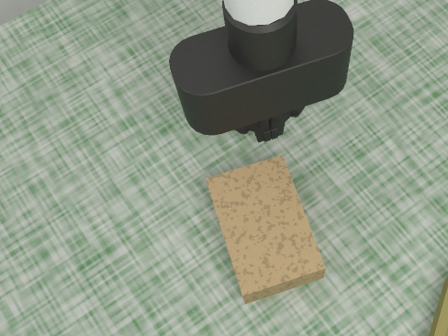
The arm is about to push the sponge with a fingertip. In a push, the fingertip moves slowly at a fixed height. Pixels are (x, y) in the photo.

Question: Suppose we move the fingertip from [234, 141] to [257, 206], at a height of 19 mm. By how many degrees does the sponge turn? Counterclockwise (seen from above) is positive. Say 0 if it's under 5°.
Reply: 0

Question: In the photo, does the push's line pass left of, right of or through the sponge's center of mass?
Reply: Through it

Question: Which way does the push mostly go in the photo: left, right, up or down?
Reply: down
